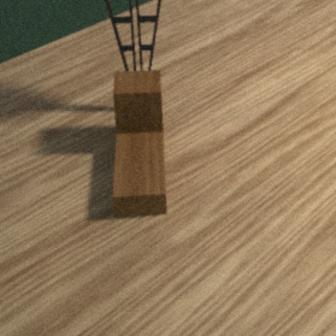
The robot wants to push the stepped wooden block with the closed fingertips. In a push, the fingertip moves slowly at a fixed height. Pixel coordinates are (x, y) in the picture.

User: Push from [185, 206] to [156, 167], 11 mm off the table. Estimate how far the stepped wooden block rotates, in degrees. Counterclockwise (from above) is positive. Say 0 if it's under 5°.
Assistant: -10
